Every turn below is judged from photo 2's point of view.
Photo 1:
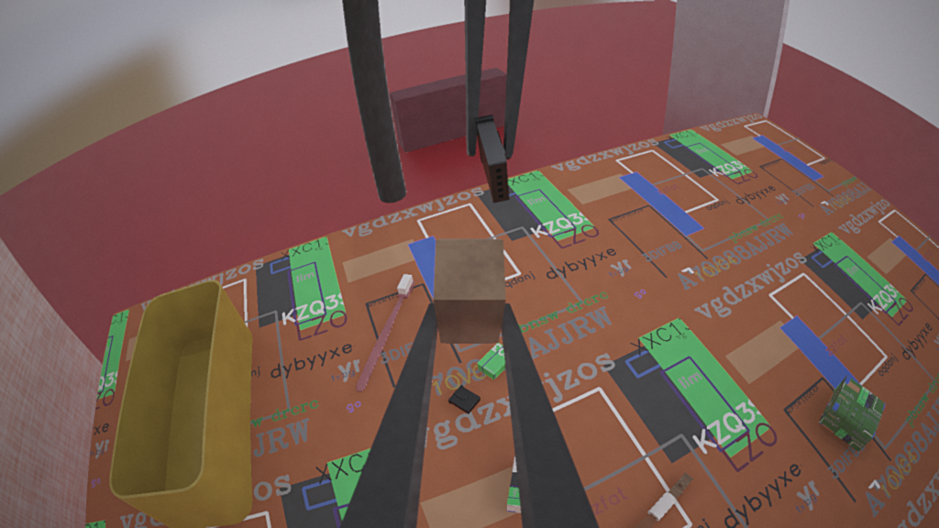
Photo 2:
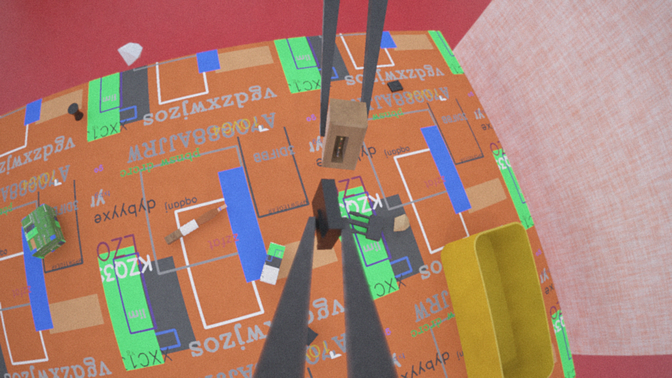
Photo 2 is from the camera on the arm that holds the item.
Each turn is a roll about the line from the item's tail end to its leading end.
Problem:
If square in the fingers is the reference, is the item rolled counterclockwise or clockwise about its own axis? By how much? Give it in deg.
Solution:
Clockwise, 14°
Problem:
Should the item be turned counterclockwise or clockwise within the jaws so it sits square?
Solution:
Counterclockwise
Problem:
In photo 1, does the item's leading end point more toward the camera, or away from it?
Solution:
Toward
